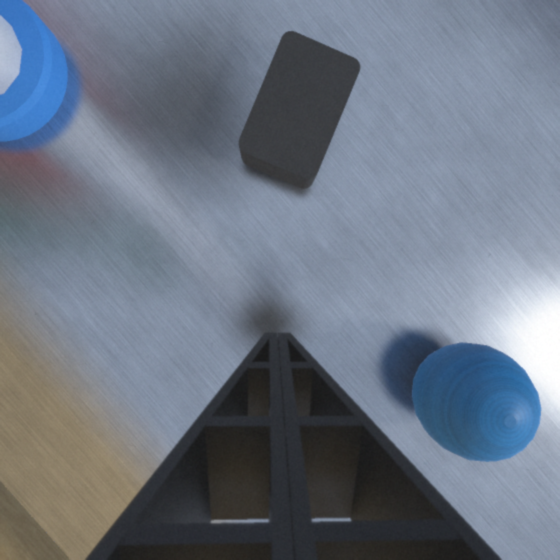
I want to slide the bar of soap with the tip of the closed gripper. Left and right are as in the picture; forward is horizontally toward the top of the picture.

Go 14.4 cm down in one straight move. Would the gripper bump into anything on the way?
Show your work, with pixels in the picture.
Path of the gripper's tip: (277, 352) to (271, 311)
Height above the table: 13.4 cm to -1.0 cm
After 13.2 cm, a finger hits the table at (267, 322).
Answer: Yes.
